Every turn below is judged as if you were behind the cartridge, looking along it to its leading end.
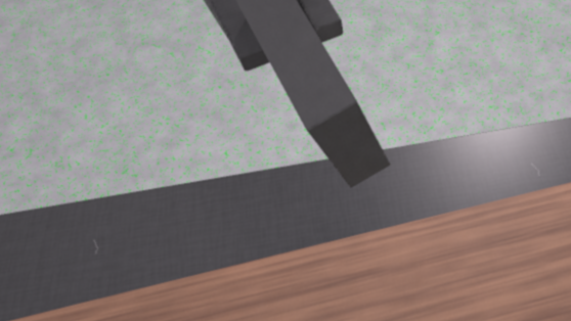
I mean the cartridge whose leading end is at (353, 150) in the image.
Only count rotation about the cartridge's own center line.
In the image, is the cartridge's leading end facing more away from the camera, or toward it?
Toward
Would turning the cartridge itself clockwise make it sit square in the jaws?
No
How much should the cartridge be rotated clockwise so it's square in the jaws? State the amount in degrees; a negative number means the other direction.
-12
